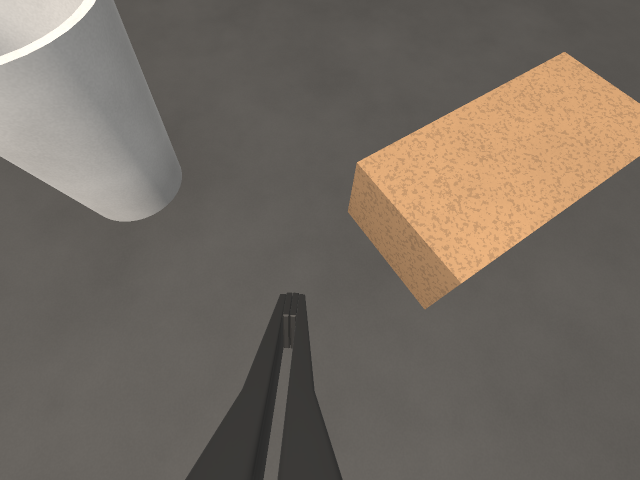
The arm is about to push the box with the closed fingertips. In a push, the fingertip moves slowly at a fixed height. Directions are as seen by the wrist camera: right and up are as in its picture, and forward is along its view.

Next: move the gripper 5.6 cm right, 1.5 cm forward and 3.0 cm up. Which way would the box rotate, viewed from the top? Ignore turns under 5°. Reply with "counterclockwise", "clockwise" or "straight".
straight

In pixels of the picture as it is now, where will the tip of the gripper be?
(415, 237)

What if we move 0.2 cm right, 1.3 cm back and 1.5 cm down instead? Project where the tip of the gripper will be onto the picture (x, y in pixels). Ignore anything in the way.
(295, 354)

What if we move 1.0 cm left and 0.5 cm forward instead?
(271, 305)

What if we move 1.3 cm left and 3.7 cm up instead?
(263, 219)

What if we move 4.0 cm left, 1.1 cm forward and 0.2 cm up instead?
(208, 297)

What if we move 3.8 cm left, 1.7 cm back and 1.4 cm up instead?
(185, 281)
